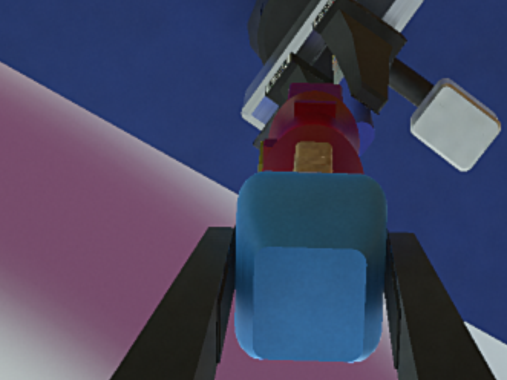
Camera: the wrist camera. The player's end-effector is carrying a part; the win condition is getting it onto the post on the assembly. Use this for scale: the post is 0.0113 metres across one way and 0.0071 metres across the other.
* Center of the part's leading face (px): (314, 115)
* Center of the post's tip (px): (357, 140)
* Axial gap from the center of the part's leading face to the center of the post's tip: 1.7 mm
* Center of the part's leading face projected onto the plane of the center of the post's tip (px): (314, 113)
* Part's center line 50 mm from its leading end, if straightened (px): (312, 189)
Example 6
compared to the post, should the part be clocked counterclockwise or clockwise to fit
clockwise
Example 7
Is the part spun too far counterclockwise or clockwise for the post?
Counterclockwise
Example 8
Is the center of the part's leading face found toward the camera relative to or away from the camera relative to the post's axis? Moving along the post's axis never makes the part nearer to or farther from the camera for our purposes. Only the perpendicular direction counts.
Toward
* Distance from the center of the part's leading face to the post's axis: 13.7 mm
